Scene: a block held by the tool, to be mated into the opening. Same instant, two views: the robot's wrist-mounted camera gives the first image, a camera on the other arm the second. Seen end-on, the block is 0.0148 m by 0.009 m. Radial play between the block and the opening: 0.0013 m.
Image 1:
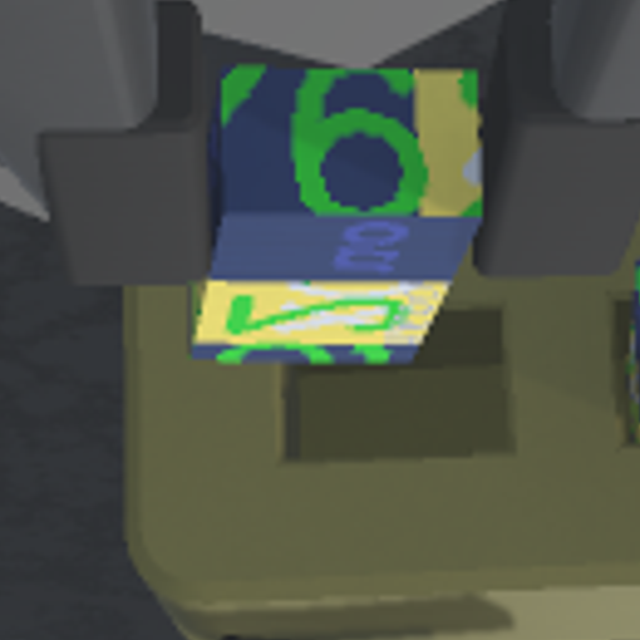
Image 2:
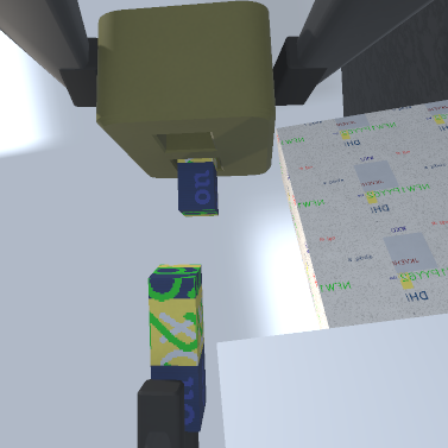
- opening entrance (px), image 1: (392, 381)
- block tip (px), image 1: (299, 297)
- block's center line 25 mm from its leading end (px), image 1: (345, 159)
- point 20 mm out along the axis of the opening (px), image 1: (374, 298)
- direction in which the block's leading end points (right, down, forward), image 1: [-0.09, 0.34, 0.94]
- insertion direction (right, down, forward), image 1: [0.12, 0.34, 0.93]
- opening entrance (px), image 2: (186, 143)
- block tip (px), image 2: (176, 270)
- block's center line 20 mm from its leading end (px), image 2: (179, 373)
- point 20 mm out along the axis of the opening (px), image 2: (188, 235)
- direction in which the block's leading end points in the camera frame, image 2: [-0.03, -1.00, 0.09]
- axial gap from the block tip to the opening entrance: 27.4 mm
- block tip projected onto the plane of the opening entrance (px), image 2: (173, 139)
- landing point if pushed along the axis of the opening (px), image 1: (334, 412)
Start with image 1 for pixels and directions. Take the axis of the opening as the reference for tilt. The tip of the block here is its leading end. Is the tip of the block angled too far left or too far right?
Too far left
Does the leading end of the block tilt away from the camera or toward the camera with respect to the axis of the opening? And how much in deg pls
away, 3°
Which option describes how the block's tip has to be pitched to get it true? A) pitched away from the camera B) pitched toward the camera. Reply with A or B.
B
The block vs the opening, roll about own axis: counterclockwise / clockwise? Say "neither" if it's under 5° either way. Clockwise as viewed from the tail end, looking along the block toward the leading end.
neither
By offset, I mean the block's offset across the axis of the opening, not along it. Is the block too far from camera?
No
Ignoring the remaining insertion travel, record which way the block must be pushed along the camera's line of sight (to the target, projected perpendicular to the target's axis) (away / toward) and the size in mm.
Away, 1.2 mm
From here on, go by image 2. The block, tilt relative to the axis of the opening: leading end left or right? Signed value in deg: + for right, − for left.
-1
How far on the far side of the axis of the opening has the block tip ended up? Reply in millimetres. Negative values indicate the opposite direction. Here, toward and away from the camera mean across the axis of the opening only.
-4.3
